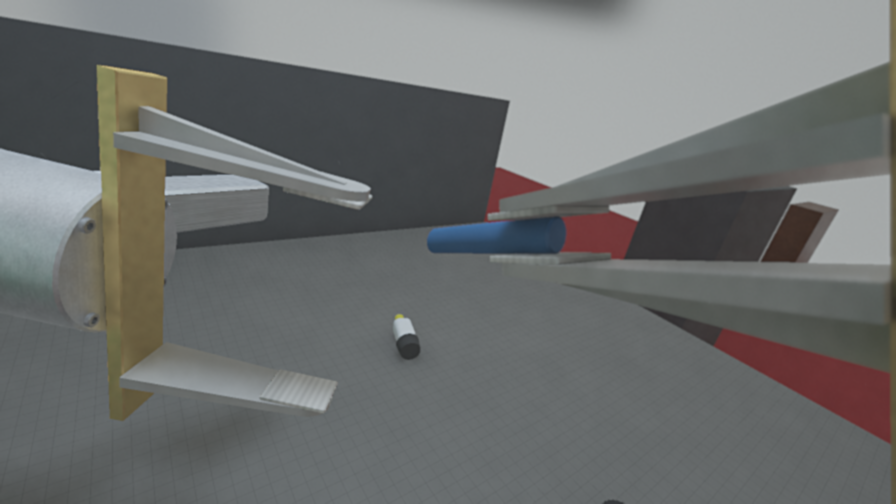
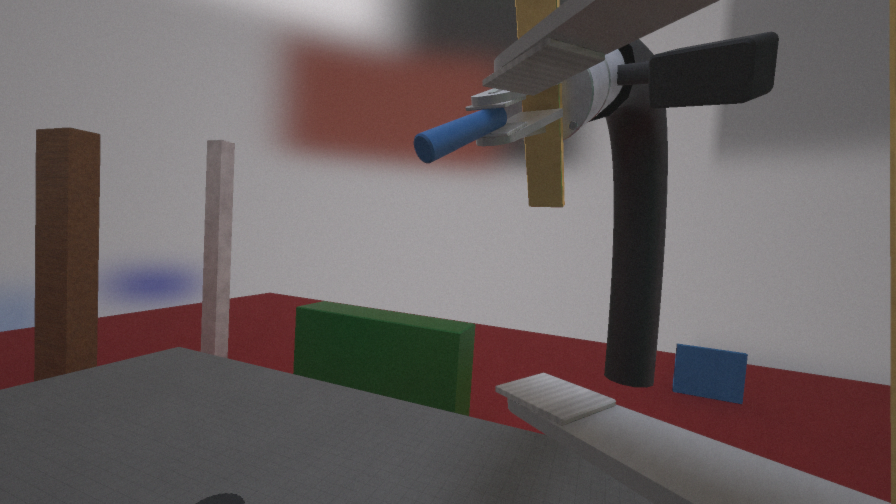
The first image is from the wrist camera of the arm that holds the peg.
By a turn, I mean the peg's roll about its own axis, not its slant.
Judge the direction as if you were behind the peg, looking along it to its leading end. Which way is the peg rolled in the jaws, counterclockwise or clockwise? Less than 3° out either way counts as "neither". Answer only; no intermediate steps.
clockwise
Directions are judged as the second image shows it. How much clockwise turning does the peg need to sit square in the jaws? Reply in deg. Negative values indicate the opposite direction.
16
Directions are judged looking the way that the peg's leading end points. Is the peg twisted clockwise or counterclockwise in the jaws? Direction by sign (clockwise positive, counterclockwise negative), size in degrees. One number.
16
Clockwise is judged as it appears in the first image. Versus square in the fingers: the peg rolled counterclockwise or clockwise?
clockwise
